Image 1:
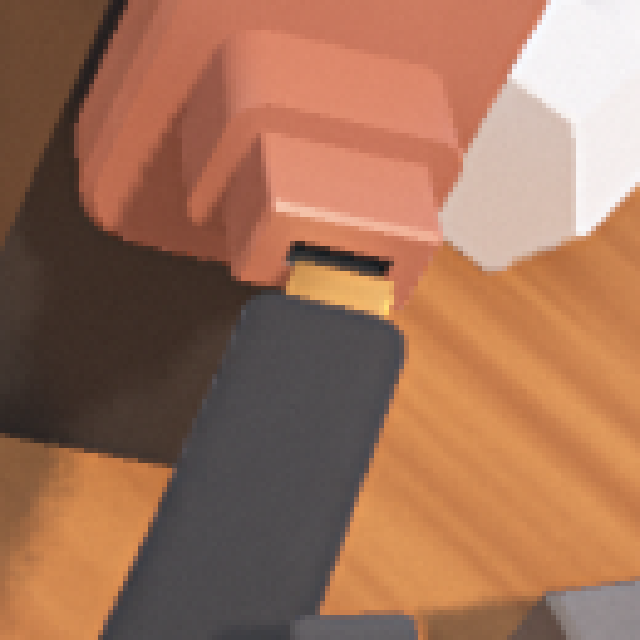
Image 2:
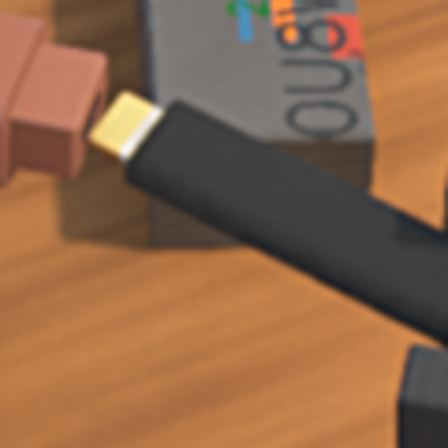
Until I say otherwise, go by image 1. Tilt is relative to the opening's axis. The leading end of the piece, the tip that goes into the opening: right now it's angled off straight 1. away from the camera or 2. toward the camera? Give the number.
1

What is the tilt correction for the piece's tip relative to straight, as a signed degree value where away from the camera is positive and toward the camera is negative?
-11°

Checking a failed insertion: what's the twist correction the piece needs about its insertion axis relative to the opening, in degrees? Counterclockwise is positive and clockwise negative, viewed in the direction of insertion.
-17°

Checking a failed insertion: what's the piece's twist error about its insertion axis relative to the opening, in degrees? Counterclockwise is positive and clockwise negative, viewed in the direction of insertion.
17°

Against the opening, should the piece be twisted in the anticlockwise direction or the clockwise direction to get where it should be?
clockwise

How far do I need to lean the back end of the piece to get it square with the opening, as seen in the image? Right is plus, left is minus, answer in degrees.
19°

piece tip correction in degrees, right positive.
-19

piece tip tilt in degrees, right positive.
19
